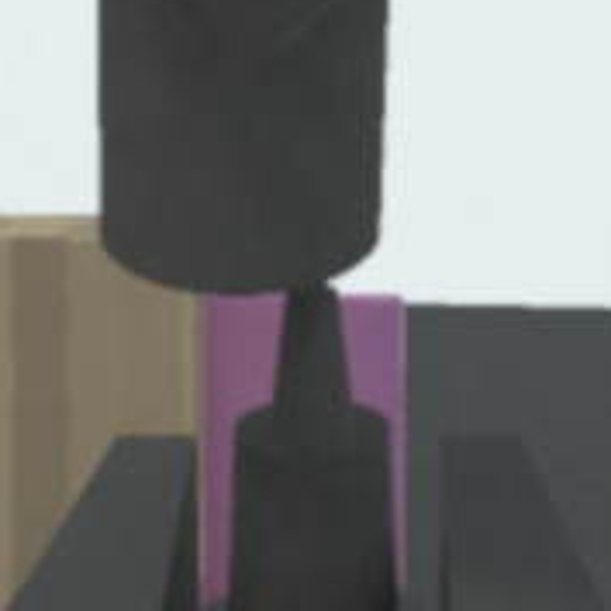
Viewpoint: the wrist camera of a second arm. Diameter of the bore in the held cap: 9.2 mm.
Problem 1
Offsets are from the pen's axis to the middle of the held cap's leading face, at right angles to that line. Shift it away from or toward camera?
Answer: Away
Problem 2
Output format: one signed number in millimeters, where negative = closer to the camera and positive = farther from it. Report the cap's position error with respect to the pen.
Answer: -1.7
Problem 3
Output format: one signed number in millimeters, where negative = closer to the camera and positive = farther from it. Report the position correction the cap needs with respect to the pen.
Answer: 1.7
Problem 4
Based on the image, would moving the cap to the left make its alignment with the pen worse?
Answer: Yes
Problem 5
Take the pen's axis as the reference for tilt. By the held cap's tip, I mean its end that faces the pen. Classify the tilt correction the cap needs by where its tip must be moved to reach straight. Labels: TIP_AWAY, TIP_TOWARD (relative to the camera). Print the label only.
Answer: TIP_TOWARD
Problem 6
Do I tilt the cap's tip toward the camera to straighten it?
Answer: Yes.
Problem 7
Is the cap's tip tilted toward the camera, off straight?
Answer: No.
